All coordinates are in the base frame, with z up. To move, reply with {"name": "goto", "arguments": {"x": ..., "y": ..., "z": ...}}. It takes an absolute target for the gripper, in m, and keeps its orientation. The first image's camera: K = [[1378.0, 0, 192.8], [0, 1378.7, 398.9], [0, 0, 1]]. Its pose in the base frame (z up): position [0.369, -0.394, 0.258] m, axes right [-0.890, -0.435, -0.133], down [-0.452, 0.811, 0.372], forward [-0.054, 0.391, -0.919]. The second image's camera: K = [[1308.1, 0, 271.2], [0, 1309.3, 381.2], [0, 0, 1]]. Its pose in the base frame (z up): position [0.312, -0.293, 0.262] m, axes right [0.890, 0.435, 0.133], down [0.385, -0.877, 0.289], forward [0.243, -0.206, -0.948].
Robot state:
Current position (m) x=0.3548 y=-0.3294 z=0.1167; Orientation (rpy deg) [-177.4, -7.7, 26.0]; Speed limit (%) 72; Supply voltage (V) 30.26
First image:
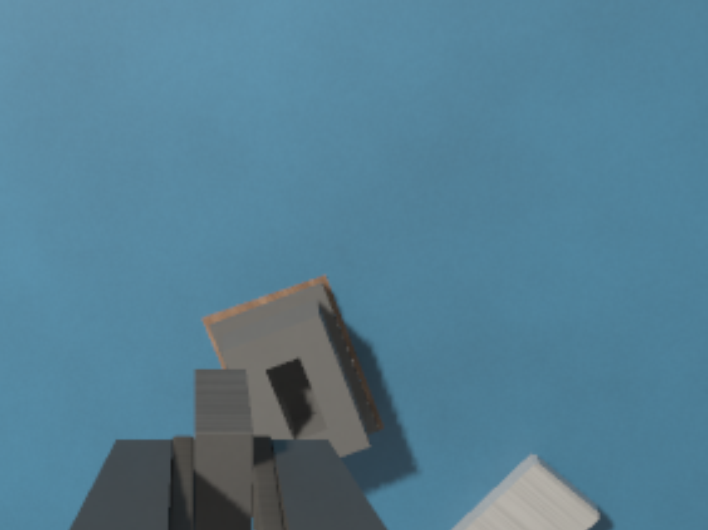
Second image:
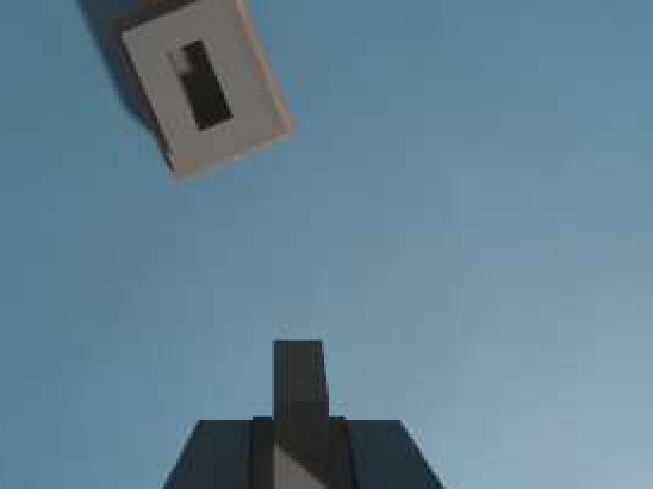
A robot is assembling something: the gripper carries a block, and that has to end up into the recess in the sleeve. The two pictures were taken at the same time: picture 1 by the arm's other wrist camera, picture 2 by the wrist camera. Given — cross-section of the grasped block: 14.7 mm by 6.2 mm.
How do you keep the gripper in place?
{"name": "goto", "arguments": {"x": 0.3548, "y": -0.3294, "z": 0.1167}}
